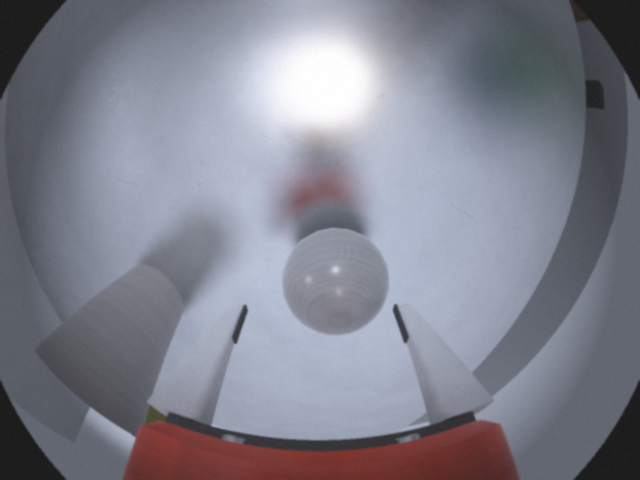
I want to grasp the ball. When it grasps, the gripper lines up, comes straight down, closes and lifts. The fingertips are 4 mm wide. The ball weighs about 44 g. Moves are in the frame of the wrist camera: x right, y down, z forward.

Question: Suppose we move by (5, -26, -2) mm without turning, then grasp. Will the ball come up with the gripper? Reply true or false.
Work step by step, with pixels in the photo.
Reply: Open fingertips: (254, 248) and (408, 248)
Their height above the table: 33 mm
Way in: clear.
The fingers overlap it by 9 mm from their tips.
They only catch its edge, so the first finger pushes it aside.
Answer: false

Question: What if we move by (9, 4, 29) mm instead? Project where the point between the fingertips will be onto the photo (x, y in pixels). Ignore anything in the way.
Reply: (335, 301)
